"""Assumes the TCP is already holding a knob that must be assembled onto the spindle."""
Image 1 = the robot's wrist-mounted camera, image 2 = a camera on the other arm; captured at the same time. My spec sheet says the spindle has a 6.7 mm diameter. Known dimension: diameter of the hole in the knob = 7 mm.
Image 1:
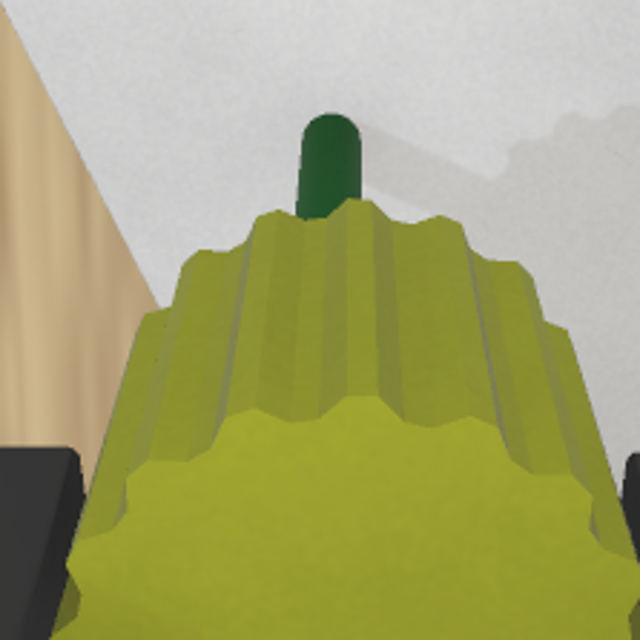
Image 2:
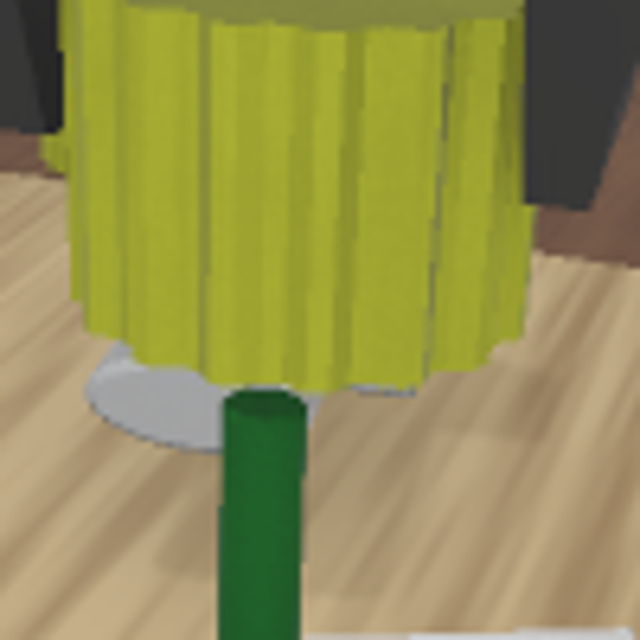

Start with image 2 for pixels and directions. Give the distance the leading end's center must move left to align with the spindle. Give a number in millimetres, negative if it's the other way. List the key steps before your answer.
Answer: Leading end at [301, 299], spindle at [264, 401]
Gap along the axis ≈ 8.1 mm
Pushed straight on, it lands at [297, 400]
Its miss has a component of 33.5 px right
Scale that way ≈ 13.15 px/mm
Offset = 33.5 / 13.15 = 2.5 mm
=> 2.5

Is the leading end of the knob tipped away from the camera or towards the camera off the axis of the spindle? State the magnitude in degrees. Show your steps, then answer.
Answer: Leading end at [301, 299]
20 mm back along its center line: [310, 23]
If it were straight, that would be at [310, 23]
The difference has a component of 0.0 px away from the camera
At about 3.77 px/mm, that's 0.0 / 3.77 = 0.0 mm
Its rear end leans asin(0.0 / 20) = 0° that way
=> 0 degrees

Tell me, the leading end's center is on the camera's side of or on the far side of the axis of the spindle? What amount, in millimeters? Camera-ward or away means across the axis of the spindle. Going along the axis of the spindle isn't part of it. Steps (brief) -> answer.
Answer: Image 2: leading end at [301, 299], spindle at [264, 401]
Image 1: leading end at [351, 409], spindle at [323, 362]
Let g be the gap along the axis, d the offset away from image 2's camera, and s the offset to the right in image 2
s ≈ 2.5 mm
In image 2 it looks 7.6 mm out along the axis: 0.91 g + 0.42 d = 7.6
In image 1 it looks 3.2 mm out along the axis: 0.53 g - 0.8 d - 0.27 s = 3.2
Solving: g = 8.1 mm, d = 0.5 mm
=> Far side, 0.5 mm

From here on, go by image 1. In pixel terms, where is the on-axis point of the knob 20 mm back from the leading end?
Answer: [351, 612]

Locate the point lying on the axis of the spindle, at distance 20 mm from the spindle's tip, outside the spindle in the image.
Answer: [316, 534]

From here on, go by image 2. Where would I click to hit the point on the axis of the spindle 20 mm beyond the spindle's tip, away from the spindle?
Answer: [270, 140]

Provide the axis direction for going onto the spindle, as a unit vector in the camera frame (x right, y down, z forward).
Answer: [-0.06, 0.84, 0.55]

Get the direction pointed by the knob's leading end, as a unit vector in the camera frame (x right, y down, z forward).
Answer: [-0.06, 0.84, 0.55]

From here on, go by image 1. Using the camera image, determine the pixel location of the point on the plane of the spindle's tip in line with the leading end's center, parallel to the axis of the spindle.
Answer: [351, 349]
